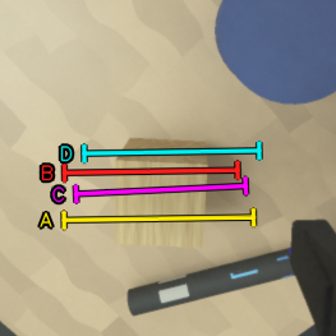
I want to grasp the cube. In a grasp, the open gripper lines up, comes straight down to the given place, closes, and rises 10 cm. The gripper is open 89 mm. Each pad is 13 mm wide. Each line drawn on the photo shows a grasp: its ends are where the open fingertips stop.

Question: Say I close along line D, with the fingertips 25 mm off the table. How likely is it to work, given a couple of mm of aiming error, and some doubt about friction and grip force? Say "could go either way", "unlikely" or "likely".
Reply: likely
